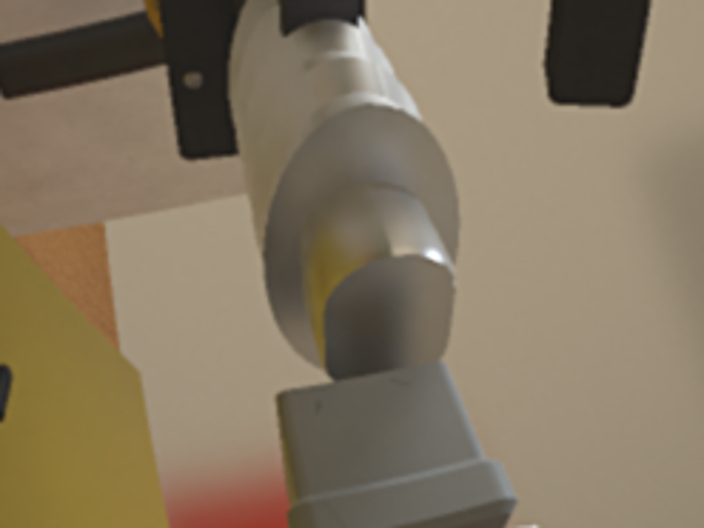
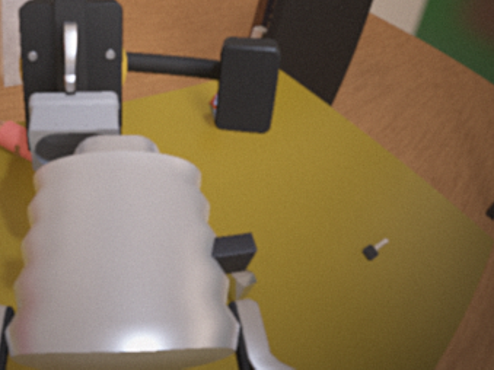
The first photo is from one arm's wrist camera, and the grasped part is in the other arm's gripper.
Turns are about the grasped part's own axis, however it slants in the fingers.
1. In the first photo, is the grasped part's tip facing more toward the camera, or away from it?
toward
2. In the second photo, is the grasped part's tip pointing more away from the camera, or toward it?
away
